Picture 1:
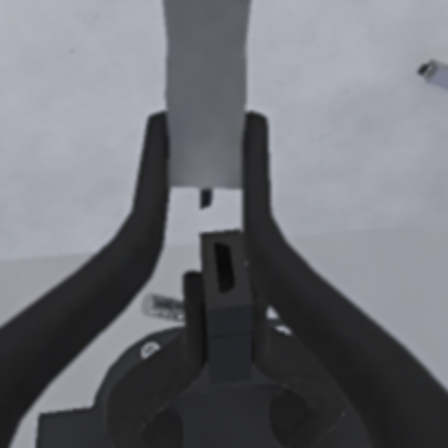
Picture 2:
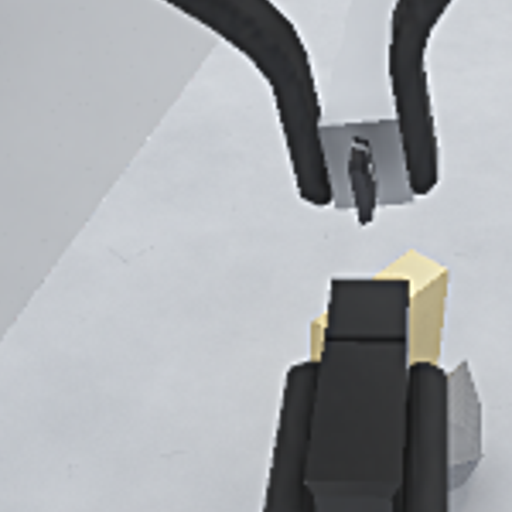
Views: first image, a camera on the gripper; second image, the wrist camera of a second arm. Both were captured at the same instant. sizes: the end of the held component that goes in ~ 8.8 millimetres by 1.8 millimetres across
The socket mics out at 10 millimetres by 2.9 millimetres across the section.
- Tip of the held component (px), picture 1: (207,187)
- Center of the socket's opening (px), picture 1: (224,266)
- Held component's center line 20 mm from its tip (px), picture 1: (208,87)
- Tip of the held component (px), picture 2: (361,197)
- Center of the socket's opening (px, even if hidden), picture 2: (372,334)
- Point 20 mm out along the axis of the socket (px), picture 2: (381,218)
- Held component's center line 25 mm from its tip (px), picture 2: (378,97)
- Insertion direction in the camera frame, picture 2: [-0.01, 0.57, -0.82]
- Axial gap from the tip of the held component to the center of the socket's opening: 22.4 mm
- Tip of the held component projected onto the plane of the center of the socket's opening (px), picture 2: (347,325)
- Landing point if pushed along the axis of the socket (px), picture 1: (210,274)
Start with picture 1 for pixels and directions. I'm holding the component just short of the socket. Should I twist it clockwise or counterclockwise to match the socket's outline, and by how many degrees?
Counterclockwise, 8 degrees.
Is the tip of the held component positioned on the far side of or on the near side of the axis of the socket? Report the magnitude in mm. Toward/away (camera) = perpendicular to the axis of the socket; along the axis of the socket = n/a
Near side, 1.4 mm
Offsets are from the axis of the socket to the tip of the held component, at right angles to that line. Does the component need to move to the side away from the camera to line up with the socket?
Yes
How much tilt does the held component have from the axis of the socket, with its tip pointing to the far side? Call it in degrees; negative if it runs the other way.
-1
